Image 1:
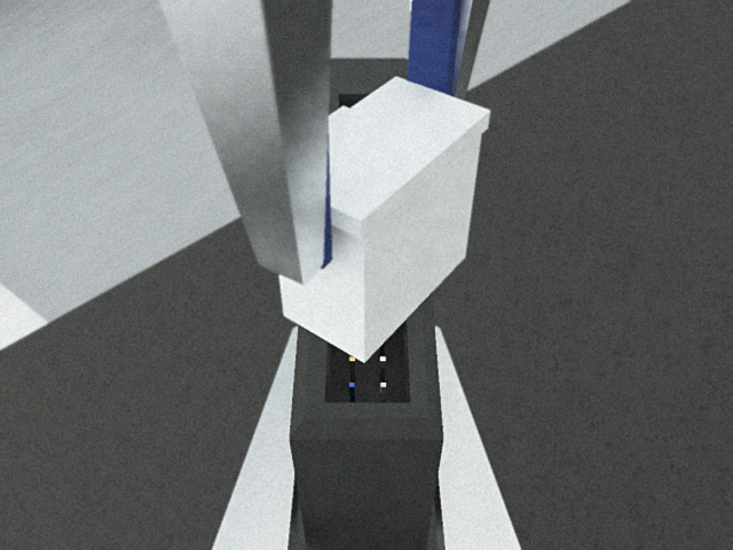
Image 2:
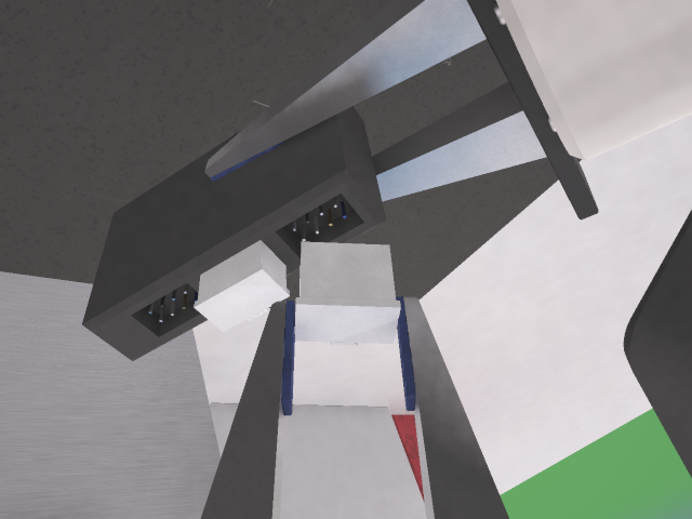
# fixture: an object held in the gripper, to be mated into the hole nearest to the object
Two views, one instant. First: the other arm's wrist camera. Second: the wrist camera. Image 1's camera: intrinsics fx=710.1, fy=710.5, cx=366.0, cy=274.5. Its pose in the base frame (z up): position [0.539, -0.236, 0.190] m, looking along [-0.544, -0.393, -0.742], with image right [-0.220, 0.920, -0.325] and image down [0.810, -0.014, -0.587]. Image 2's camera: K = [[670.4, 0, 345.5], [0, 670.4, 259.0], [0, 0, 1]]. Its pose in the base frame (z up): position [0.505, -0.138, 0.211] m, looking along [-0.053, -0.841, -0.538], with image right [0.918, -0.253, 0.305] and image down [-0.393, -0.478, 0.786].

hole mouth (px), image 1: (367, 340)
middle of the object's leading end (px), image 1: (378, 286)
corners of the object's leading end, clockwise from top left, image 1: (284, 317), (389, 223), (464, 258), (364, 364)
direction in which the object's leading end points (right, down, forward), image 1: [0.00, 0.72, 0.70]
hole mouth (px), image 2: (319, 227)
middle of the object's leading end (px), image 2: (343, 260)
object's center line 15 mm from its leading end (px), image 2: (345, 308)
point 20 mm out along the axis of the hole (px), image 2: (325, 279)
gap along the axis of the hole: 18.4 mm
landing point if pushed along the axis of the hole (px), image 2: (337, 212)
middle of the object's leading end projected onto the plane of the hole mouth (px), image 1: (376, 377)

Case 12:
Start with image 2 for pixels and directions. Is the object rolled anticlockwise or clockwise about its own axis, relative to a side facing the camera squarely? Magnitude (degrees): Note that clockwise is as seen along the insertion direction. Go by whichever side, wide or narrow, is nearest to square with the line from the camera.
clockwise, 6°

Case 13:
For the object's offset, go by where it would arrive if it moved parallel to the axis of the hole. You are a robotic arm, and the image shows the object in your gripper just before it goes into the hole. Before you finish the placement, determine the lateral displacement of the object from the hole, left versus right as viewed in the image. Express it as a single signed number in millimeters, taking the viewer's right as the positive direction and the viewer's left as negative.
+4.8 mm

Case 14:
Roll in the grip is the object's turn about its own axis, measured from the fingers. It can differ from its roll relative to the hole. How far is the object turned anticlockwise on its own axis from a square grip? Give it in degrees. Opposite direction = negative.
-6

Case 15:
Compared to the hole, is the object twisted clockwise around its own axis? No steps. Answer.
yes

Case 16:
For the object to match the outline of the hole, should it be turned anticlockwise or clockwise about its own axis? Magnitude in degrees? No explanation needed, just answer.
anticlockwise, 37°

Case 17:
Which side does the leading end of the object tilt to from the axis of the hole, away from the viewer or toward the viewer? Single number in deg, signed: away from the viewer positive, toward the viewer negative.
-2

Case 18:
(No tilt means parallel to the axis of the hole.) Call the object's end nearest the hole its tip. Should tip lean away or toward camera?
away

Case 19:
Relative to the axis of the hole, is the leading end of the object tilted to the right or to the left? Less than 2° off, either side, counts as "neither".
right

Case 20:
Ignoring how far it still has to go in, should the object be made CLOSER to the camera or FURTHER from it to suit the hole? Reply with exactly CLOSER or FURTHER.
FURTHER

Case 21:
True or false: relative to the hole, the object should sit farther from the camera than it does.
True

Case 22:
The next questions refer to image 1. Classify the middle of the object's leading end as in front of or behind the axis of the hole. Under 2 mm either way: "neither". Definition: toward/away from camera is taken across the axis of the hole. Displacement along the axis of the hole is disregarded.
in front

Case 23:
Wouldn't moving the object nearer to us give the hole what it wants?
No
